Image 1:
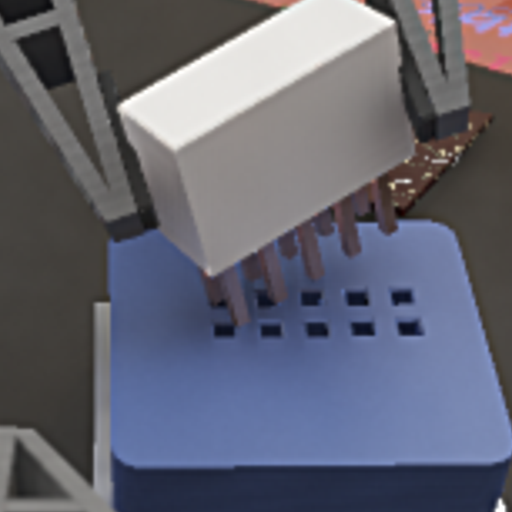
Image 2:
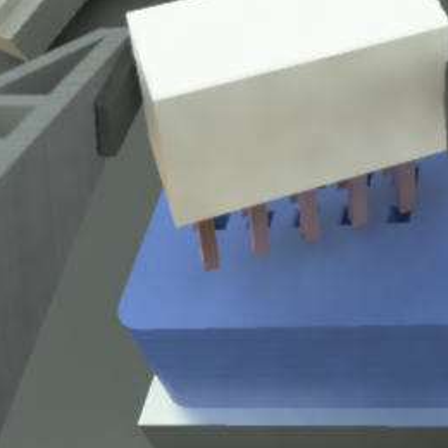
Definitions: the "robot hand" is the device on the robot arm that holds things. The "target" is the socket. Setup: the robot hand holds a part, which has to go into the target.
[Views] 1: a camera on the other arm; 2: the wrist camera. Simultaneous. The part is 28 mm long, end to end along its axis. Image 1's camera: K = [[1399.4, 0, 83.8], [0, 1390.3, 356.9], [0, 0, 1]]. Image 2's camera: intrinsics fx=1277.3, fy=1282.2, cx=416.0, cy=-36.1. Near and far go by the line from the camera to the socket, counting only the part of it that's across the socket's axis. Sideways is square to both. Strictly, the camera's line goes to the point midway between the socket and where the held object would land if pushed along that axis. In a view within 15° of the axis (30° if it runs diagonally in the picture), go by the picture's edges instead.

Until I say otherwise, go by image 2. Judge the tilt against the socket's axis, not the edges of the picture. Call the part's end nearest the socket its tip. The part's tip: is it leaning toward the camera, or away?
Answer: away

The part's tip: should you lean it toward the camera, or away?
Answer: toward

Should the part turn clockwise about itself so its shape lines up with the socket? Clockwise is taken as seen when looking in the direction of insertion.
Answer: yes

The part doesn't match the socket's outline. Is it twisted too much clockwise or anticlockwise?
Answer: anticlockwise

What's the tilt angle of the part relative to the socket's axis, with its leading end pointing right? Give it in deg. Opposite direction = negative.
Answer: -13

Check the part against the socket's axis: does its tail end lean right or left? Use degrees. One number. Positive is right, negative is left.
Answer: 13

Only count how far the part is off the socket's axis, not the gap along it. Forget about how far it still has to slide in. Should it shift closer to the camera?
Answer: No

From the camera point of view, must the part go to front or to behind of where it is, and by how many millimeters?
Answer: To behind, 5 mm

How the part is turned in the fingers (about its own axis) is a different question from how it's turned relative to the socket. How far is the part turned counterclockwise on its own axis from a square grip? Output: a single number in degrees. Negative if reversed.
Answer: 21
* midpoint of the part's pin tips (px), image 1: (302, 264)
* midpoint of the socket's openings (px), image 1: (314, 312)
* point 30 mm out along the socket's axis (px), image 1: (342, 84)
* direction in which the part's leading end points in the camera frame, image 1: [0.28, 0.69, 0.67]
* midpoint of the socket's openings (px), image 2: (311, 197)
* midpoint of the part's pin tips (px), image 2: (302, 214)
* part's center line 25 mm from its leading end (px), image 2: (289, 37)
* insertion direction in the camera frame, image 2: [0.24, 0.76, 0.60]
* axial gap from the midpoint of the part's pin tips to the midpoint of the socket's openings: 3 mm
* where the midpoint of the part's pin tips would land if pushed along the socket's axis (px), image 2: (311, 233)
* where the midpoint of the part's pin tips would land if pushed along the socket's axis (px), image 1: (300, 284)
